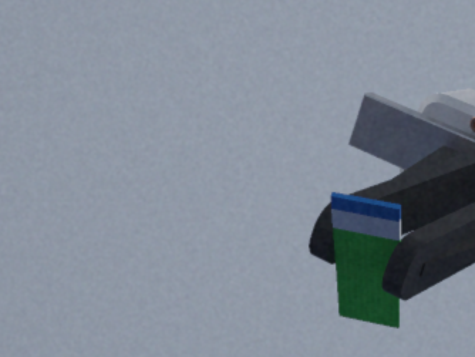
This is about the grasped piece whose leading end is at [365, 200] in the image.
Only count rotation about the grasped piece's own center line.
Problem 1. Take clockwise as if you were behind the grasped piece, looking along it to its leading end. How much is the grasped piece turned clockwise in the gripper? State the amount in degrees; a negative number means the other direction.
17
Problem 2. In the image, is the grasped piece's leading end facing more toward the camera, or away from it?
toward
